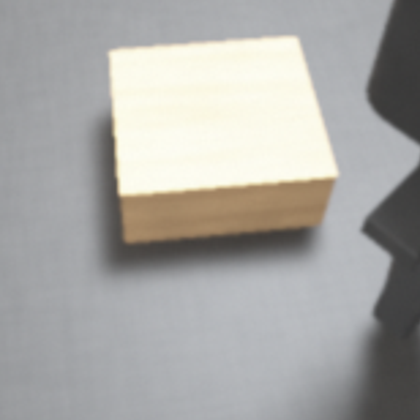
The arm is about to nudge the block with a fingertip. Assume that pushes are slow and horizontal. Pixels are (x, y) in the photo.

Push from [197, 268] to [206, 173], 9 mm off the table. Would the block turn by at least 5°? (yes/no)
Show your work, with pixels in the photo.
In the photo, it goes mostly up.
The center of mass is at [213, 136]. Projected to the push's height, it's at [212, 147].
The push's line passes through the center of mass.
Pushing up, through the center of mass, slides it with almost no turn.
Answer: no
